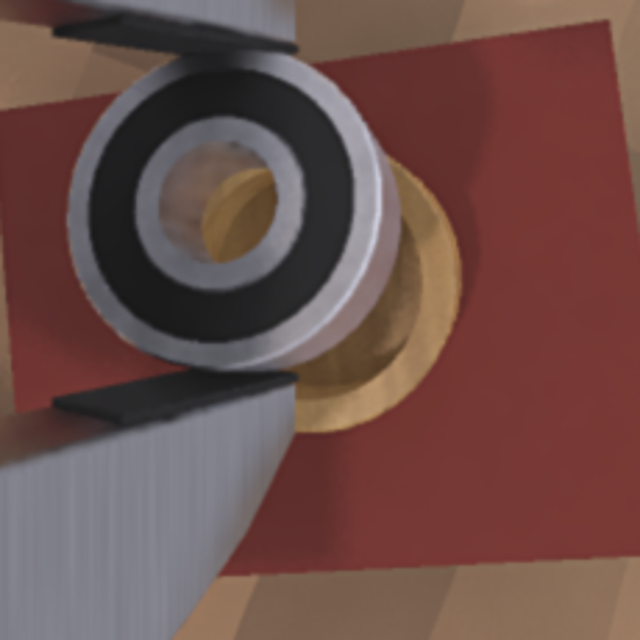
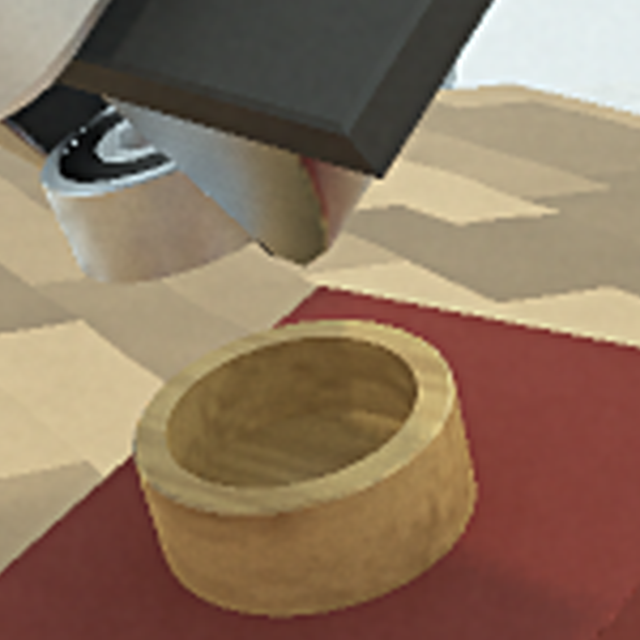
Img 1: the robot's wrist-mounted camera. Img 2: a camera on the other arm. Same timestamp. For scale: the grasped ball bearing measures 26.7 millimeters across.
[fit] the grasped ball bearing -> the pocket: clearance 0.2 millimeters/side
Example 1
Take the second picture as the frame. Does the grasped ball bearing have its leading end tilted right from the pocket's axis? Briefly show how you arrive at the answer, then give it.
Leading end at [199, 212]
10 mm back along its center line: [162, 126]
If it were straight, that would be at [175, 126]
The difference has a component of 12.7 px left
At about 10.08 px/mm, that's 12.7 / 10.08 = 1.3 mm
Its back end leans asin(1.3 / 10) = 7° that way, so its leading end points right
So: Yes

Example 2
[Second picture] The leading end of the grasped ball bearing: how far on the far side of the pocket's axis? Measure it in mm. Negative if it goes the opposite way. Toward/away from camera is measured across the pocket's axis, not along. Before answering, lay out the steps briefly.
The second picture: leading end at [199, 212], pocket at [289, 408]
The first picture: leading end at [254, 222], pocket at [304, 281]
Let g be the gap along the axis, d the offset away from the second picture's camera, and s the offset to the right in the second picture
s ≈ -3.7 mm
In the second picture it looks 21.6 mm out along the axis: 0.83 g + 0.55 d + 0.01 s = 21.6
In the first picture it looks 3.3 mm out along the axis: 0.21 g - 0.75 d - 0.63 s = 3.3
Solving: g = 22.7 mm, d = 5.1 mm
So: 5.1

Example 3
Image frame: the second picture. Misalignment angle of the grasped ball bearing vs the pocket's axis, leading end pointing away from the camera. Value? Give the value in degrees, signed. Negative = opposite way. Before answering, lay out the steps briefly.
If it were straight, the grasped ball bearing would be seen about 63° from end-on
It's seen about 69° from end-on
Its back end leans 69 - 63 = 6° farther from the camera, so its leading end points closer to the camera
So: -6
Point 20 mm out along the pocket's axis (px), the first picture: [259, 290]
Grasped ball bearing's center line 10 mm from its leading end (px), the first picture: [218, 202]
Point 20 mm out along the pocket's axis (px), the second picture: [246, 246]
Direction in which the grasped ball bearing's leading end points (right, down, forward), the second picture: [0.39, 0.83, 0.39]
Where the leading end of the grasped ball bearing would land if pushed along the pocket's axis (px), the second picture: [249, 392]
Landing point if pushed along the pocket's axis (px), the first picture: [306, 226]

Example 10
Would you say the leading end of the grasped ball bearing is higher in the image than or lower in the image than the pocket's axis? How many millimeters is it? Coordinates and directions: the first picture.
Higher, 6.3 mm

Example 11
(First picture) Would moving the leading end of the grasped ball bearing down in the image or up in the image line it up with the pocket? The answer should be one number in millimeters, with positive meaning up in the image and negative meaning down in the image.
-6.3
